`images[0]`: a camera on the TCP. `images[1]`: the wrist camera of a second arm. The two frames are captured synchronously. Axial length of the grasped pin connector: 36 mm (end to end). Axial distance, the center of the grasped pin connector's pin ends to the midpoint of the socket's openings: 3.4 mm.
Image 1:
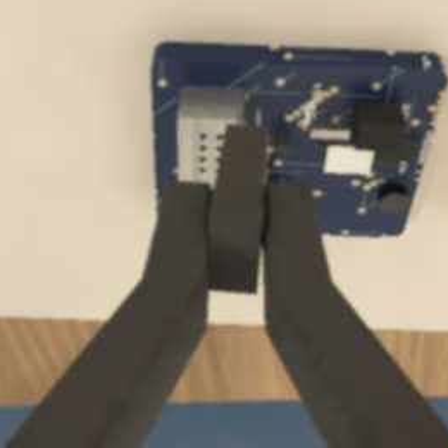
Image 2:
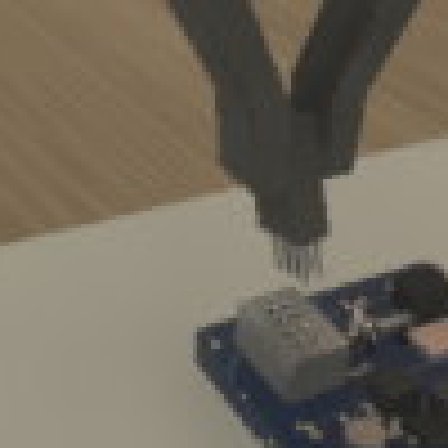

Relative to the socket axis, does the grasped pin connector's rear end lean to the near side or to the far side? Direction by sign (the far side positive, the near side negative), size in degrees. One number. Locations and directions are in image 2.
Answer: 9
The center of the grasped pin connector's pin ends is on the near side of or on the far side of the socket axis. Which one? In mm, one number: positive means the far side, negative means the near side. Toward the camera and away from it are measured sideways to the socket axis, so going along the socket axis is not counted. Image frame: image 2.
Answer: 12.7
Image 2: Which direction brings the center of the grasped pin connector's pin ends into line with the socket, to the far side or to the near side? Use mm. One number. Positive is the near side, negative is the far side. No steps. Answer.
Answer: 12.7
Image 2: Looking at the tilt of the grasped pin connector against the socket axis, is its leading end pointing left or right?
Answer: right
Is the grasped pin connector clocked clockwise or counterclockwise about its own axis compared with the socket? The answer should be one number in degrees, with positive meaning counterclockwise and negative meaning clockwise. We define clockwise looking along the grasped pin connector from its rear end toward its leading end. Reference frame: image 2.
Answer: 2
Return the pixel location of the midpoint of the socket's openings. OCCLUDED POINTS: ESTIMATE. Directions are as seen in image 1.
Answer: (211, 154)
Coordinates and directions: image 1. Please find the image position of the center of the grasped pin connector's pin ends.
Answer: (249, 134)
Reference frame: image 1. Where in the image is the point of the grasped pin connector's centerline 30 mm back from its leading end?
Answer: (236, 230)
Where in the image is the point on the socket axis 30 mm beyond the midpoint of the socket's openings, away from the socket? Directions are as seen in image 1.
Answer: (204, 278)
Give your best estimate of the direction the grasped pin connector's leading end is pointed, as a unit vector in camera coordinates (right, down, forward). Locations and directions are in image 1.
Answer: [0.08, -0.39, 0.92]
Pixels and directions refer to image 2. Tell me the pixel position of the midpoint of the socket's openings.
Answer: (292, 322)
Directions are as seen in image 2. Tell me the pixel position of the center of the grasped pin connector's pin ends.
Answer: (299, 272)
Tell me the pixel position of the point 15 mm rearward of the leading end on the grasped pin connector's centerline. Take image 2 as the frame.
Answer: (290, 205)
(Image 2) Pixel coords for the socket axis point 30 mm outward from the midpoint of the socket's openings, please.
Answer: (304, 194)
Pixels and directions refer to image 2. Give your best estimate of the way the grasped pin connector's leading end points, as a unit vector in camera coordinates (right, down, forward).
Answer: [0.15, 0.97, 0.20]
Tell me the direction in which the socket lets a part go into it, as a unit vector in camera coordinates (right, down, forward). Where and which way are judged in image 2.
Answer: [-0.04, 0.93, 0.37]
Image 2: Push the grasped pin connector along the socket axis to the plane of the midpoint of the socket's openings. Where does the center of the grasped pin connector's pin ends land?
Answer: (298, 285)
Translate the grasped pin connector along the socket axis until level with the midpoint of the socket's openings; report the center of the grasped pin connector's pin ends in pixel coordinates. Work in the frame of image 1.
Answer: (249, 122)
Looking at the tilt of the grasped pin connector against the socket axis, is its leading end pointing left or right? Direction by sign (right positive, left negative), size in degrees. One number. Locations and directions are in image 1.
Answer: 5
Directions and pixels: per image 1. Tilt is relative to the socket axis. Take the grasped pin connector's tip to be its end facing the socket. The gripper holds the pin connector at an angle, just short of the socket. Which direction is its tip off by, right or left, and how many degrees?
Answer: Right, 5 degrees
